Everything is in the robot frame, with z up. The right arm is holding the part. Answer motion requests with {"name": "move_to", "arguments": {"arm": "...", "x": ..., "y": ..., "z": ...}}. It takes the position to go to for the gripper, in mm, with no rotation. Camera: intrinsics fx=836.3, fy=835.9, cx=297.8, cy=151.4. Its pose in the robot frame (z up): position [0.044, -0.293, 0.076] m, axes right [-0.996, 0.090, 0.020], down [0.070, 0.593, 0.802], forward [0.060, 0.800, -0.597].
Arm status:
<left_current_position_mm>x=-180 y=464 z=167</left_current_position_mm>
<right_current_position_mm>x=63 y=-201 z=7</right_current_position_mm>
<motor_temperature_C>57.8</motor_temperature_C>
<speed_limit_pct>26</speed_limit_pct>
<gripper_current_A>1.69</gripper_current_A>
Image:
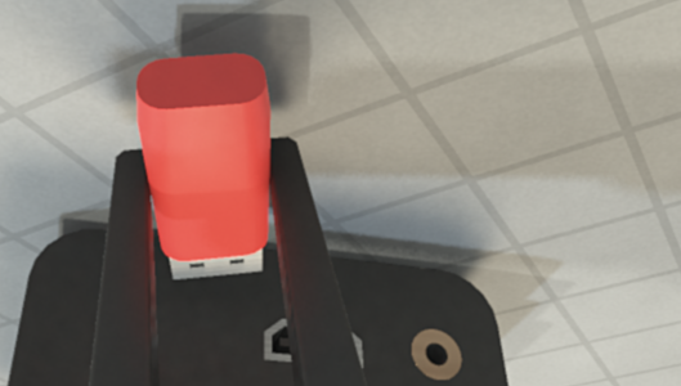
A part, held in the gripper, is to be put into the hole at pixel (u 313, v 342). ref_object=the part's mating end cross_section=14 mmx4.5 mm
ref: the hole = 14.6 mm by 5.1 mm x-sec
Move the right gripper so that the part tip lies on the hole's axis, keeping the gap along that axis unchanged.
{"name": "move_to", "arguments": {"arm": "right", "x": 46, "y": -195, "z": 15}}
